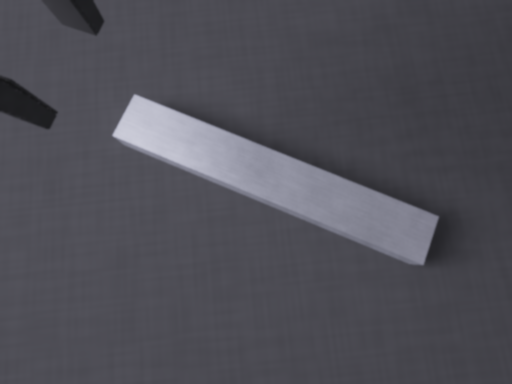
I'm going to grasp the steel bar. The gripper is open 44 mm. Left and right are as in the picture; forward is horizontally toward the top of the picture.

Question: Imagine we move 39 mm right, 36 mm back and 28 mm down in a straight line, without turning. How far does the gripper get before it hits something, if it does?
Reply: All the way
